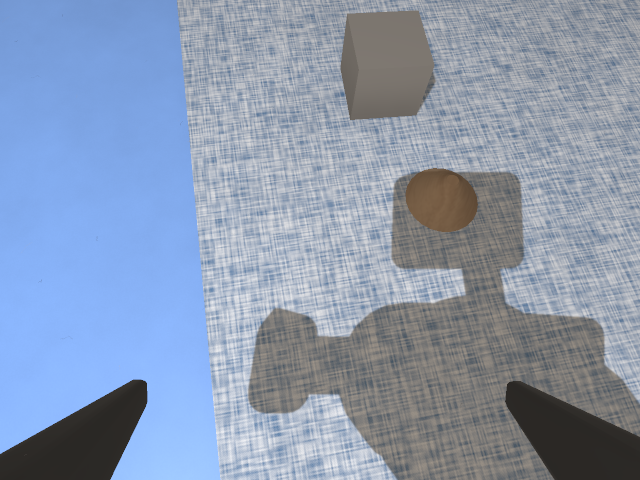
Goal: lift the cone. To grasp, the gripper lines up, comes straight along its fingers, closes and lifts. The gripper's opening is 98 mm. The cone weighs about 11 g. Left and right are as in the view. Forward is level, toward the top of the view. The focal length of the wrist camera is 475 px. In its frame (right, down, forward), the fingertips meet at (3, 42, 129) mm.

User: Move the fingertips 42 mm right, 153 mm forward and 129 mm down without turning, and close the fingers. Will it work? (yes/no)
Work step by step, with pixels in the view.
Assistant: Open fingertips: (303, 170) and (451, 174)
Their height above the table: 14 mm
Way in: a finger hits the cone at (458, 180).
Answer: no

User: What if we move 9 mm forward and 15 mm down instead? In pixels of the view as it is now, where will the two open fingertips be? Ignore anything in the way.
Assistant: (165, 366) and (481, 368)

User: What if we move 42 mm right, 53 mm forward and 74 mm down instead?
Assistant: (302, 291) and (511, 294)
